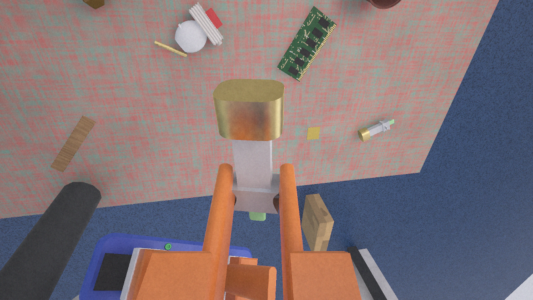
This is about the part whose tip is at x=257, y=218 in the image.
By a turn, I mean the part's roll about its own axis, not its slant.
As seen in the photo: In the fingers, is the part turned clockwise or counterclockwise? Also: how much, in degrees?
7° clockwise

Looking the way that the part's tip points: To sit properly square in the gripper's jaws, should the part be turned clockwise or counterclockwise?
counterclockwise

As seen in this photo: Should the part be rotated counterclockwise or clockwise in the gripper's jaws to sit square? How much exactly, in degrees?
7° counterclockwise

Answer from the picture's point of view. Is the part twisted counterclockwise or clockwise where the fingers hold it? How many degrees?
7° clockwise
